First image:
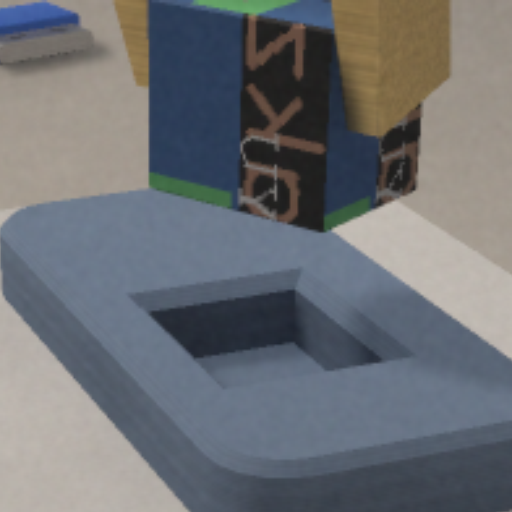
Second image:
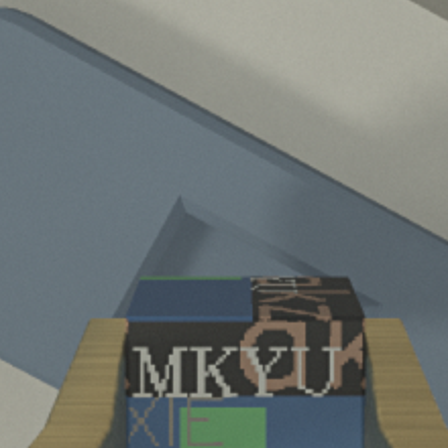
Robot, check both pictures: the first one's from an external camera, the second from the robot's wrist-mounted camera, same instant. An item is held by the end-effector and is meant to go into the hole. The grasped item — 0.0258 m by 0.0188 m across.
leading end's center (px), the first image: (281, 191)
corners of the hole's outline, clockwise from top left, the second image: (185, 214), (363, 310), (290, 441), (112, 346)
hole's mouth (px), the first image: (266, 324)
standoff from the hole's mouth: 17 mm
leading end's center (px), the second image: (244, 350)
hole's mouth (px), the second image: (238, 328)
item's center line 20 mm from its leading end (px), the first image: (287, 20)
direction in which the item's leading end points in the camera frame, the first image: [0.02, 0.85, 0.52]
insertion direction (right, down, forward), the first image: [0.02, 0.85, 0.52]
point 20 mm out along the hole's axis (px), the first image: (270, 166)
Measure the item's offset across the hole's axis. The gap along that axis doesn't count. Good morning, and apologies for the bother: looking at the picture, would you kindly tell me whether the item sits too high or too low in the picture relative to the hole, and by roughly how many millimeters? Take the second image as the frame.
Too high, by 1 mm
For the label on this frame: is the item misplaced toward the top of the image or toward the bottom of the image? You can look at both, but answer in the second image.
Top
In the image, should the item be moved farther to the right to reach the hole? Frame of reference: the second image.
No
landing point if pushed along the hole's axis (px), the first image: (277, 322)
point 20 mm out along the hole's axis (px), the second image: (238, 367)
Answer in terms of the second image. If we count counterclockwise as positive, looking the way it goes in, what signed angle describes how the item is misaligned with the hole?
29°
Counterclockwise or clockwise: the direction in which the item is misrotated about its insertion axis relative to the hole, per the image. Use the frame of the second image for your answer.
counterclockwise
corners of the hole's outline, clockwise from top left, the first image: (146, 297), (295, 274), (394, 352), (232, 379)
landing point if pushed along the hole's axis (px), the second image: (243, 319)
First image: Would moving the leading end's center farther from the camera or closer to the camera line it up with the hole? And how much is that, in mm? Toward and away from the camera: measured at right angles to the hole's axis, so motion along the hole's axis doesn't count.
closer, 1 mm
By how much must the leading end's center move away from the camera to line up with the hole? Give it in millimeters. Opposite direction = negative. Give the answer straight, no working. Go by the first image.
-1
